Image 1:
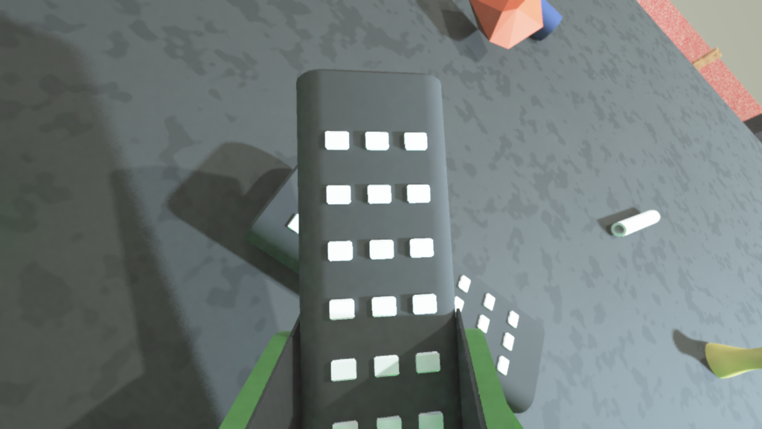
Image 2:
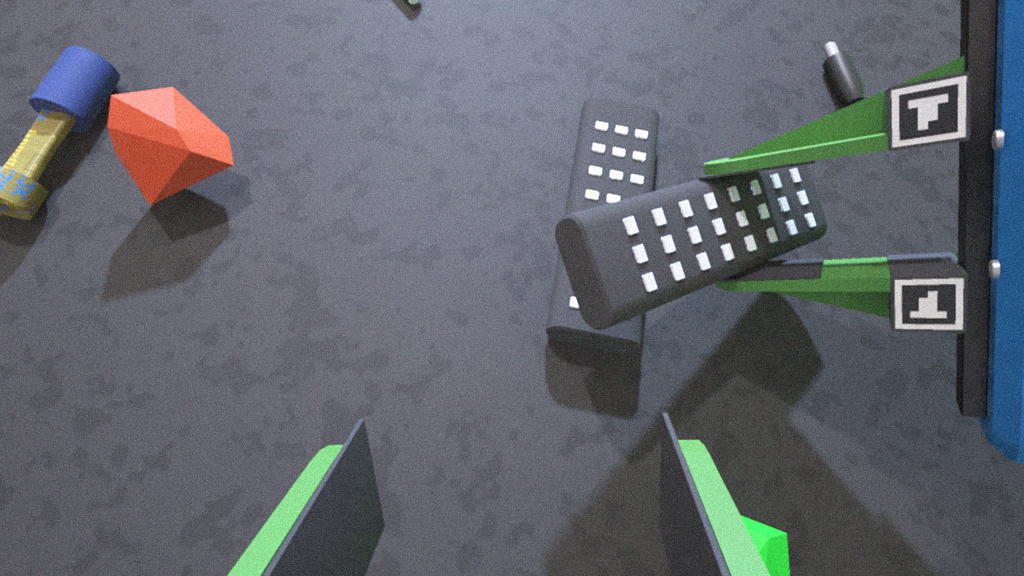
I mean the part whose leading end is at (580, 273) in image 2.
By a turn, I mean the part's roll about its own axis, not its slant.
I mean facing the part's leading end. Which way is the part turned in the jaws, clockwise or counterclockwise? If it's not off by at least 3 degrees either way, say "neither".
counterclockwise

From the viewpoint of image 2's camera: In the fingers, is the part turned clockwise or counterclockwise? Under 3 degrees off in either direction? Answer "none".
counterclockwise

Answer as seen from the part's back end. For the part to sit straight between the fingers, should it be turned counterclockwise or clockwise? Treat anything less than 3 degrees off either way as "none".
counterclockwise
